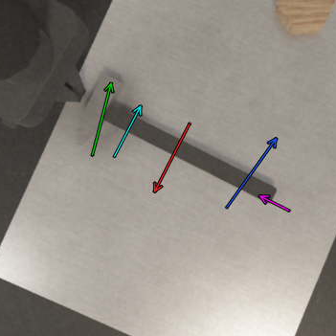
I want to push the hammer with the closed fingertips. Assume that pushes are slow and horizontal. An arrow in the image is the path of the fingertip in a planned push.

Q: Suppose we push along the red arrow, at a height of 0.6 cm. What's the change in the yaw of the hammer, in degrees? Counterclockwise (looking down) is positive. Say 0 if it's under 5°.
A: -39
